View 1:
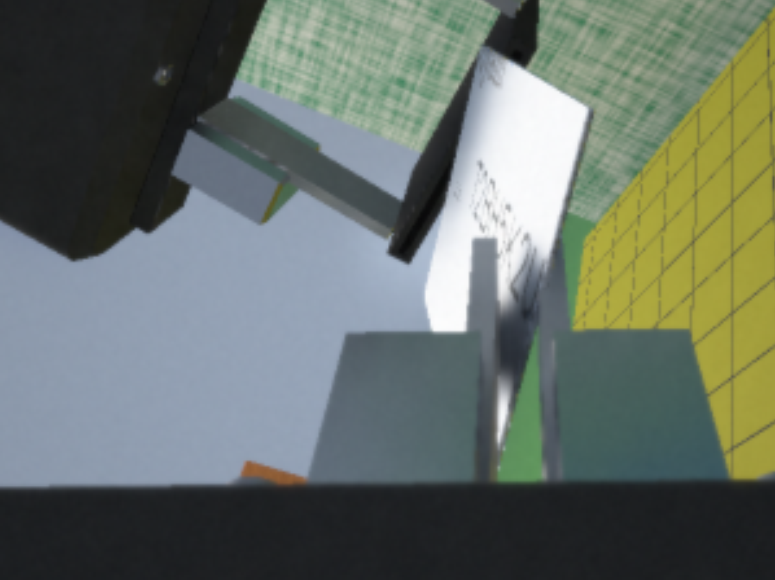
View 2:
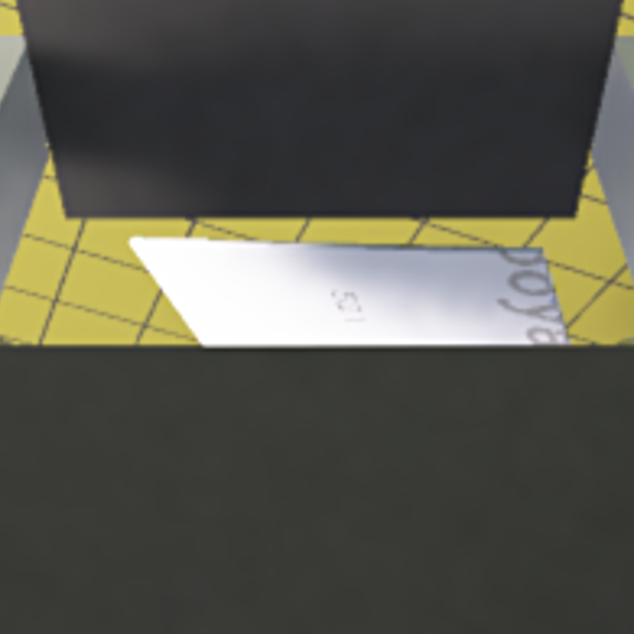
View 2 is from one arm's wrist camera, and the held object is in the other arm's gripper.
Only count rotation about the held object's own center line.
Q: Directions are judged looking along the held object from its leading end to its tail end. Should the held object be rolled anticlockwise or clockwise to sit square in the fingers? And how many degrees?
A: 15° clockwise

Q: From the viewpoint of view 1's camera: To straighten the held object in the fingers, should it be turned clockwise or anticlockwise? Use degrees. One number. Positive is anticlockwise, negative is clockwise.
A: +15

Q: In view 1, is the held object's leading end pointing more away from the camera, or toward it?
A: Away

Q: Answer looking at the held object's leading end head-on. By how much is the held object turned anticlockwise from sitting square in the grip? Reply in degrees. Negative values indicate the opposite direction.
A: +15
